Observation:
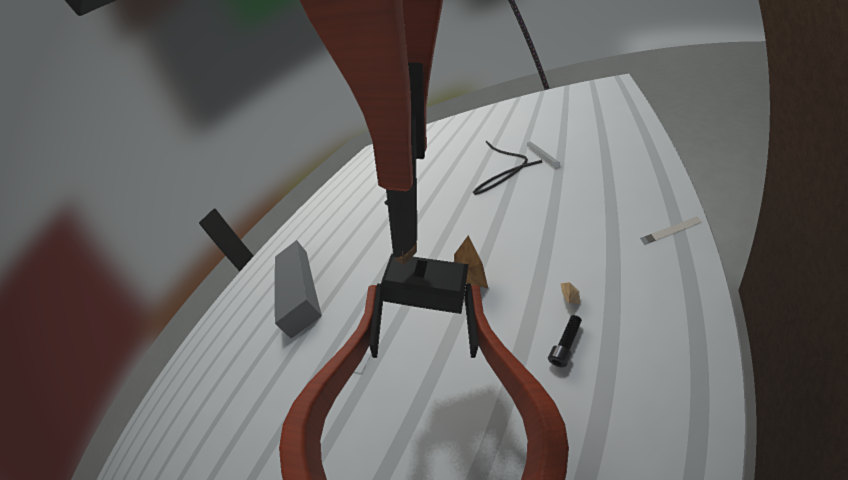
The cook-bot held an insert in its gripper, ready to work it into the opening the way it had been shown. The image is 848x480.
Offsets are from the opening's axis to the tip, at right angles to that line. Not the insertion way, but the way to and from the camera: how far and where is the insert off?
1.4 mm too far from the camera

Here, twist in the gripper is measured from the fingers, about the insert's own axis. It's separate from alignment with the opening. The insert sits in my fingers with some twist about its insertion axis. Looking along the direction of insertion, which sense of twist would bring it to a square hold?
Counterclockwise

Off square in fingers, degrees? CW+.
+26°

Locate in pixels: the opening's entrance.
(420, 268)

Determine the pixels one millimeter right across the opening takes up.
2.1

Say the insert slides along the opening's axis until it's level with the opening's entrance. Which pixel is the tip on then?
(407, 267)

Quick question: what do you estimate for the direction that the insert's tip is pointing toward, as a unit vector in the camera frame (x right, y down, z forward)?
[0.00, 0.66, 0.75]

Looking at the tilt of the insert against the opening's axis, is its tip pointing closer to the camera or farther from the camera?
farther

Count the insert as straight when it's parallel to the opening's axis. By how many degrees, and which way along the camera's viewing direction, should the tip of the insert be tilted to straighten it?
2° toward the camera

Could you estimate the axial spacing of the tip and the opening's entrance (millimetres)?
7.9 mm

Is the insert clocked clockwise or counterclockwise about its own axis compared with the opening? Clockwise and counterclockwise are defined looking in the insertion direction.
clockwise

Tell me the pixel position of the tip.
(406, 256)

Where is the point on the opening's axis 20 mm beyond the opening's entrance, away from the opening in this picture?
(419, 239)
